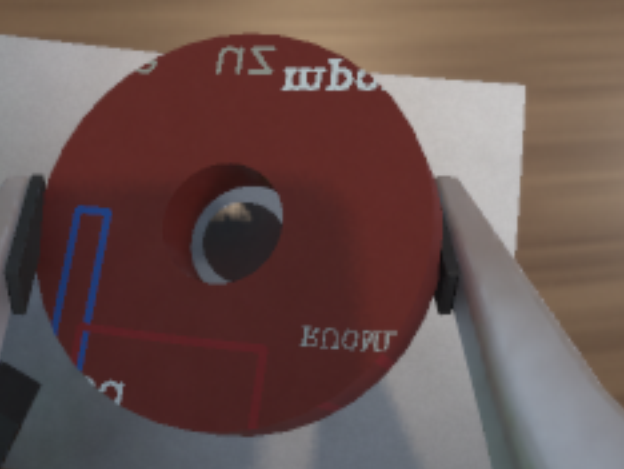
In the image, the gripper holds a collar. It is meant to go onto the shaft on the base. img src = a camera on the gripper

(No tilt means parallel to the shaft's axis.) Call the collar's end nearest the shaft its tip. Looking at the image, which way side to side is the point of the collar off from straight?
Right
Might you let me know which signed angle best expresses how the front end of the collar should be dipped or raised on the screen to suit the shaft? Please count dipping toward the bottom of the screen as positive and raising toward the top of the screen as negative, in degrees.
-17°
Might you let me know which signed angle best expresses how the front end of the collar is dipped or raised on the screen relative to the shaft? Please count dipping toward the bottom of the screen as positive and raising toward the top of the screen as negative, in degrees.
+17°
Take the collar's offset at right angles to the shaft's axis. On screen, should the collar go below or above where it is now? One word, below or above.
below
